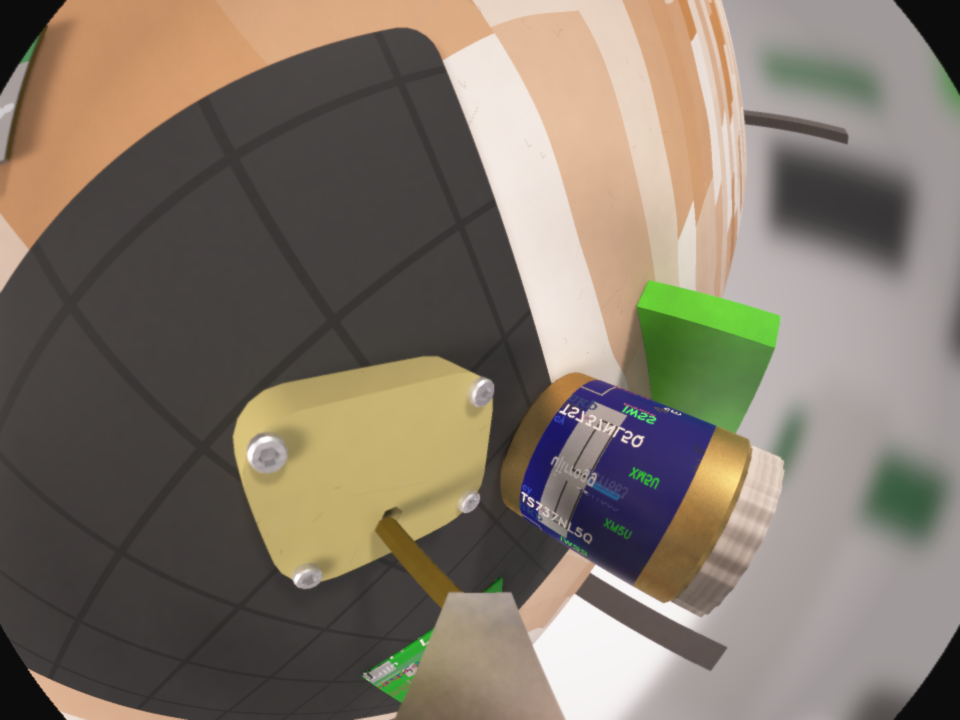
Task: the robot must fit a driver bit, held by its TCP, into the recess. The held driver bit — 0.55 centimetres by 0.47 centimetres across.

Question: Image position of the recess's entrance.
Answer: [391, 516]
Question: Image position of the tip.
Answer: [384, 524]
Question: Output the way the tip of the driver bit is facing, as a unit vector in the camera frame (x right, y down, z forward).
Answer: [-0.68, -0.35, 0.64]
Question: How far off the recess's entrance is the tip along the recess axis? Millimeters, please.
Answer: 1.6 mm
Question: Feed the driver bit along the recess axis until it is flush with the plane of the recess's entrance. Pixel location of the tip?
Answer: [381, 520]
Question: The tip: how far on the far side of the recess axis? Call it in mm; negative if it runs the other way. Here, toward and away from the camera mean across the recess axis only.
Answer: -1.4
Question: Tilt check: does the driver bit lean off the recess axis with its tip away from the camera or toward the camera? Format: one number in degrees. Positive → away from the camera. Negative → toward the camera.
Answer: -3
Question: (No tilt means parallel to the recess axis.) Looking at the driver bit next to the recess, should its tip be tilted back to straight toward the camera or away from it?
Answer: Its tip should be tilted back away from the camera.
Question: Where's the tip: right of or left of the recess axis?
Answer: left
